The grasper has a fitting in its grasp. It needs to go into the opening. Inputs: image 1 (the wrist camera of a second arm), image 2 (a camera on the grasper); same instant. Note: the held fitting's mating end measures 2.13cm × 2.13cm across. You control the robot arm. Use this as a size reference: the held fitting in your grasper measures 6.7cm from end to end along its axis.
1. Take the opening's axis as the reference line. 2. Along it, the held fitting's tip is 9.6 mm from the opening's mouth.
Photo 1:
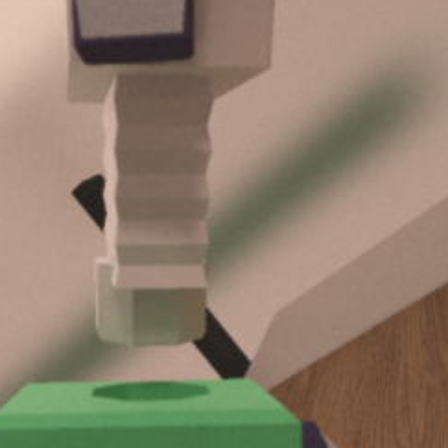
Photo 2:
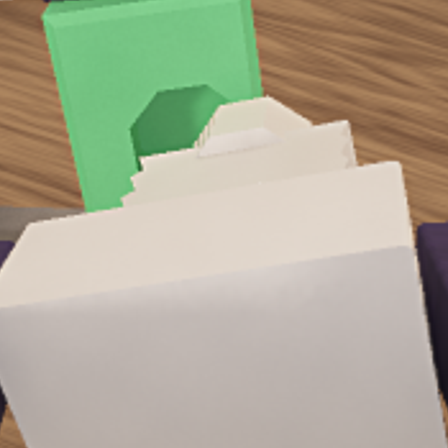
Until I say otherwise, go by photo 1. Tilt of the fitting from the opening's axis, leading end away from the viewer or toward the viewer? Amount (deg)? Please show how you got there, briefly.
If it were straight, the fitting would be seen about 86° from end-on
It's seen about 78° from end-on
Its rear end leans 86 - 78 = 8° toward the viewer, so its leading end points away from the viewer
So: away, 8°
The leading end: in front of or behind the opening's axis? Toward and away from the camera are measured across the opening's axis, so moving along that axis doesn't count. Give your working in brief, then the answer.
Photo 1: leading end at [149, 334], opening at [150, 390]
Photo 2: leading end at [258, 153], opening at [191, 142]
Let g be the gap along the axis, d the offset away from photo 1's camera, and s the offset to the right in photo 1
s ≈ -0.1 mm
In photo 1 it looks 11.4 mm out along the axis: 0.99 g + 0.16 d = 11.4
In photo 2 it looks 12.0 mm across the axis (right is positive): 0.99 d + 0.16 s = 12.0
Solving: g = 9.6 mm, d = 12.1 mm
So: behind
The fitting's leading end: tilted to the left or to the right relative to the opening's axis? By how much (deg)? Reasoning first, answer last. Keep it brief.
Leading end at [149, 334]
30 mm back along its center line: [150, 179]
If it were straight, that would be at [146, 181]
The difference has a component of 3.8 px to the right
At about 5.18 px/mm, that's 3.8 / 5.18 = 0.7 mm
Its rear end leans asin(0.7 / 30) = 1° that way, so its leading end points to the left
So: left, 1°
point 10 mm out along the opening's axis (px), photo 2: [190, 163]
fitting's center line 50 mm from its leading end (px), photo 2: [229, 308]
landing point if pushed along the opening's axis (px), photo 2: [255, 134]
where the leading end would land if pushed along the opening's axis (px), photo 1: [150, 381]
